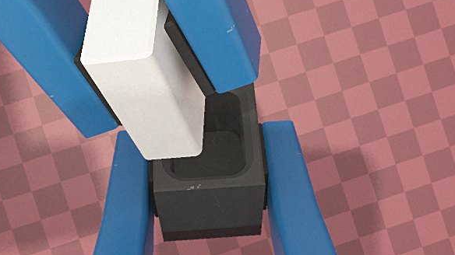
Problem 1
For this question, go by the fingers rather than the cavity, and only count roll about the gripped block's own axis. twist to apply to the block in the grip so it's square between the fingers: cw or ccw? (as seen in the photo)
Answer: ccw
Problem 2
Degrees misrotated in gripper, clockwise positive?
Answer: +6°
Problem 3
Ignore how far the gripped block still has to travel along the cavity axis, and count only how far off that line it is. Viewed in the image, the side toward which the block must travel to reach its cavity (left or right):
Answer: Right
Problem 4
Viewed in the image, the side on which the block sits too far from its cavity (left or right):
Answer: Left
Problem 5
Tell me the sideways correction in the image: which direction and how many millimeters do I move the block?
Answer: Right, 5 mm
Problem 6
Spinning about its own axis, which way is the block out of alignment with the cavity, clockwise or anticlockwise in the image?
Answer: It's out clockwise.
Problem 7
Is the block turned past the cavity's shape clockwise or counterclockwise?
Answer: clockwise
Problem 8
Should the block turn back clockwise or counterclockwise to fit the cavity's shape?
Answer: counterclockwise
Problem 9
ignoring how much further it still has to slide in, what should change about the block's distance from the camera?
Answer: make it farther
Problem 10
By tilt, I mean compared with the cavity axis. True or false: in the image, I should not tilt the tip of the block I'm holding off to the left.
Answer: False
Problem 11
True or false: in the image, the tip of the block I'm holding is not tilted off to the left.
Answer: True
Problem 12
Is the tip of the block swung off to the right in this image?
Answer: Yes.
